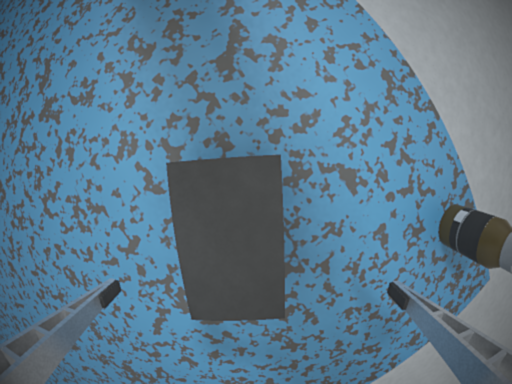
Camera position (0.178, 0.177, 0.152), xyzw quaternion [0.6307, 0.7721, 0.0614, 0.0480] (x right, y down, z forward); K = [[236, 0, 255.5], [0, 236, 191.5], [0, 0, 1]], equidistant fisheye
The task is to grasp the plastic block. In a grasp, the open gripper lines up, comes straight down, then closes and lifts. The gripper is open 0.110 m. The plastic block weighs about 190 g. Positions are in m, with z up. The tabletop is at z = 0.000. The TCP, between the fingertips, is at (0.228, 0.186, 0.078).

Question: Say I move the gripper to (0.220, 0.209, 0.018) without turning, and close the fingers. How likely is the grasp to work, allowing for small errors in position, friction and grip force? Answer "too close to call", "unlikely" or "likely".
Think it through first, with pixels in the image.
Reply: Open fingertips: (203, 233) and (375, 232)
Their height above the table: 0.018 m
Way in: a finger hits the plastic block at (193, 249).
Answer: unlikely
